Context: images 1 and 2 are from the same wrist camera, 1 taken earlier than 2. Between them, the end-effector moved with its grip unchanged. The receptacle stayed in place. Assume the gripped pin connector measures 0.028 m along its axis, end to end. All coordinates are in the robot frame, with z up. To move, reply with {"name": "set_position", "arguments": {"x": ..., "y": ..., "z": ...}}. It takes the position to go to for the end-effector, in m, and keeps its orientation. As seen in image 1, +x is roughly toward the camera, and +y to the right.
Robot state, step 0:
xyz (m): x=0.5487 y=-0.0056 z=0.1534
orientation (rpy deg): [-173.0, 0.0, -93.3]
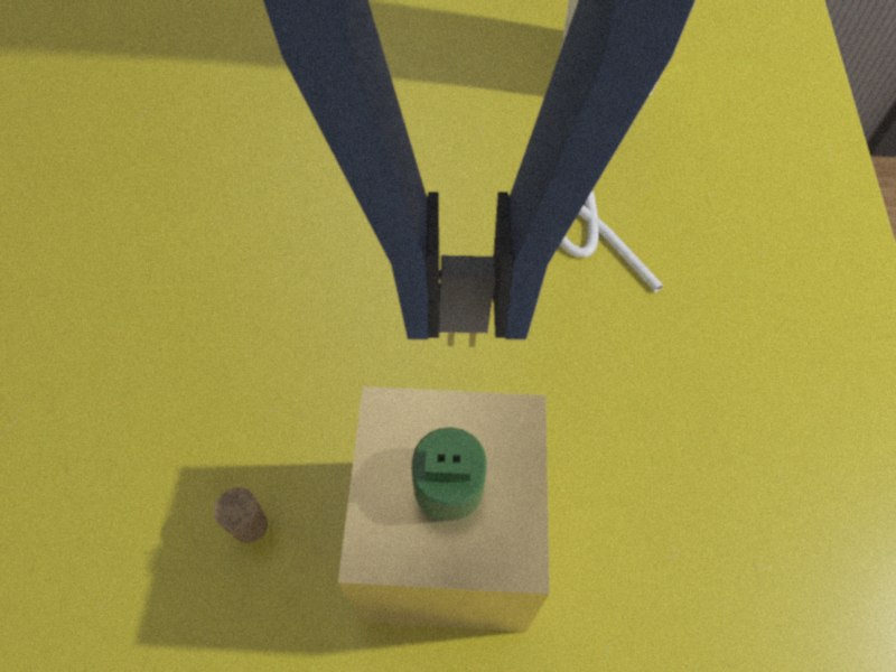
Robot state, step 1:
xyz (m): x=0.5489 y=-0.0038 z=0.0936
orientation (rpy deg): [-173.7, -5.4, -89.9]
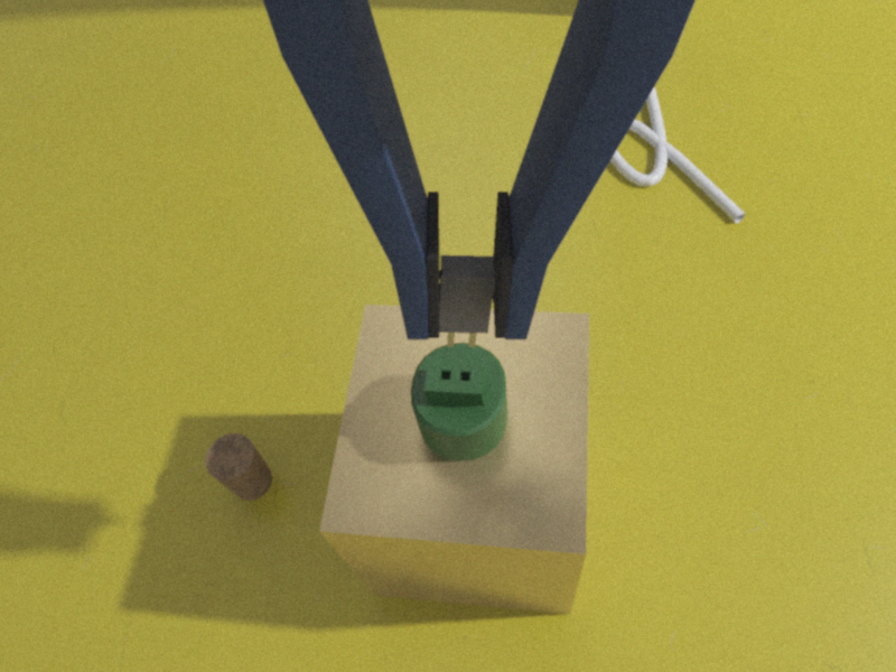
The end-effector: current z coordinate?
0.0936
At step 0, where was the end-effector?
x=0.5487 y=-0.0056 z=0.1534
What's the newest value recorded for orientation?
[-173.7, -5.4, -89.9]
